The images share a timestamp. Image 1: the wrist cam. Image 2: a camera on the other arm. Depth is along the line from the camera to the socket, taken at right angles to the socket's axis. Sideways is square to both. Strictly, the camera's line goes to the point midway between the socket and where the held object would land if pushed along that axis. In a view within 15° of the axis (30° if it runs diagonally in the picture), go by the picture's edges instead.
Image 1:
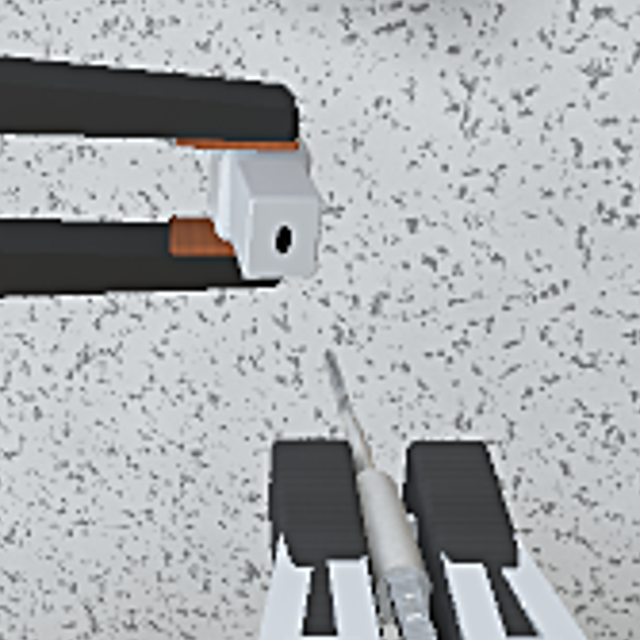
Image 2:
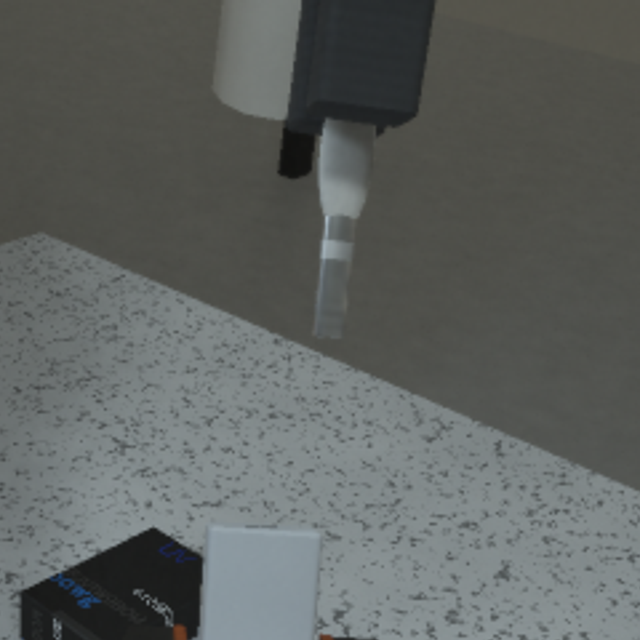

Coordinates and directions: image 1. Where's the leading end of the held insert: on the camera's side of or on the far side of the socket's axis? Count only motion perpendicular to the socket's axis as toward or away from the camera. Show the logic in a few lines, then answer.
Image 1: leading end at (330, 360), socket at (283, 240)
Image 2: leading end at (327, 337), socket at (262, 526)
Let g be the gap along the axis, d the offset away from image 1's camera, and s the offset to the right in image 1
s ≈ -0.6 mm
In image 1 it looks 14.8 mm out along the axis: 0.49 g + 0.87 d = 14.8
In image 2 it looks 19.9 mm out along the axis: 1.0 g + 0.03 d + 0.05 s = 19.9
Solving: g = 19.8 mm, d = 5.9 mm
So: far side
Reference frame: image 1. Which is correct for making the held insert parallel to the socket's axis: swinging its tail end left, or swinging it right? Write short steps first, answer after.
Leading end at (330, 360)
30 mm back along its center line: (387, 542)
If it were straight, that would be at (404, 537)
The difference has a component of 17.8 px left
At about 10.81 px/mm, that's 17.8 / 10.81 = 1.6 mm
Its tail end leans asin(1.6 / 30) = 3° that way, so its leading end points right
So: right
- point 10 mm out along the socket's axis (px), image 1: (300, 277)
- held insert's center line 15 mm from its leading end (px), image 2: (344, 183)
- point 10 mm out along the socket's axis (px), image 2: (269, 429)
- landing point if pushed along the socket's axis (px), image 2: (312, 528)
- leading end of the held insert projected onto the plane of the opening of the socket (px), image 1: (294, 277)
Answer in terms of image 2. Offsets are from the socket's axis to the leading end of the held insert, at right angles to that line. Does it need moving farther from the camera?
No.
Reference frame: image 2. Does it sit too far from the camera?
Yes.
